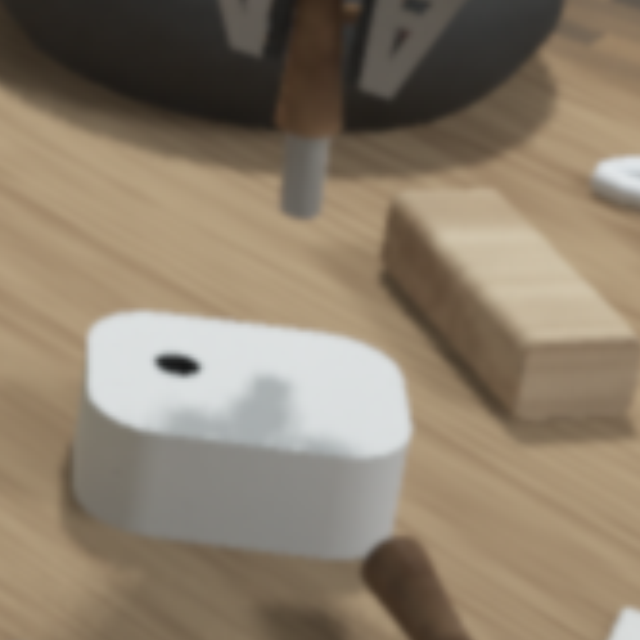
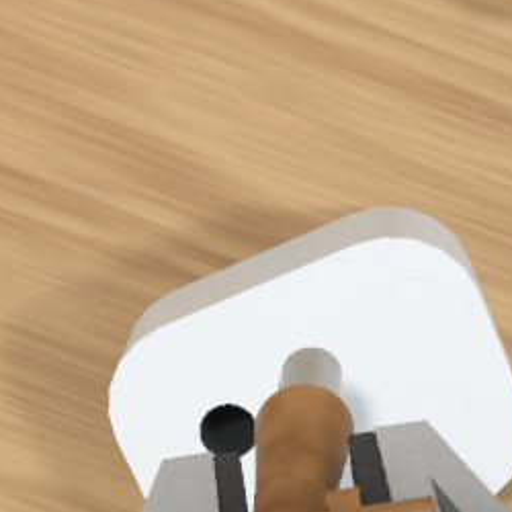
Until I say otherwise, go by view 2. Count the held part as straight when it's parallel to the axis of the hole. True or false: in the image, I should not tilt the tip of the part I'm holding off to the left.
False
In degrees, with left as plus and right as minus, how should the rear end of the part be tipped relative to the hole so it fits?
-2°
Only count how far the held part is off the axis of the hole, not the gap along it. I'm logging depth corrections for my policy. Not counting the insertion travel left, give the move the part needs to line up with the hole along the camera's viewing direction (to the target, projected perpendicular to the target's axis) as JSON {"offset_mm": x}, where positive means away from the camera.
{"offset_mm": 14.8}
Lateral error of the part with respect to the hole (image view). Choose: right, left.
Right
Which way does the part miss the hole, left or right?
right
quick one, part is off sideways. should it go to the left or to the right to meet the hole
to the left
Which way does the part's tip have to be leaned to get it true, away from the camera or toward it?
Away
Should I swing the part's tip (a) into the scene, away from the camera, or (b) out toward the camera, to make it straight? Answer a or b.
a
